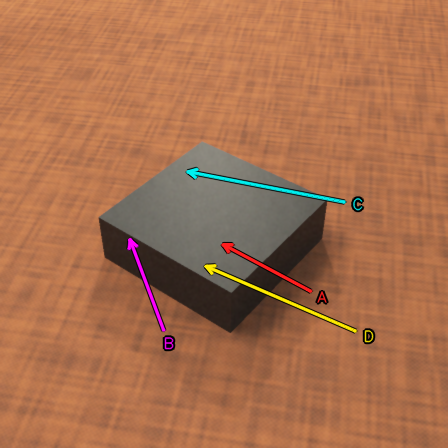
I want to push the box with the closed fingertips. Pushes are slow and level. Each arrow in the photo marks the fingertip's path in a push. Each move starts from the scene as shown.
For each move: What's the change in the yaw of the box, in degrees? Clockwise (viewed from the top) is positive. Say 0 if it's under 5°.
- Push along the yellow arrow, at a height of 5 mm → 19
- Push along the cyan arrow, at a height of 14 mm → -16
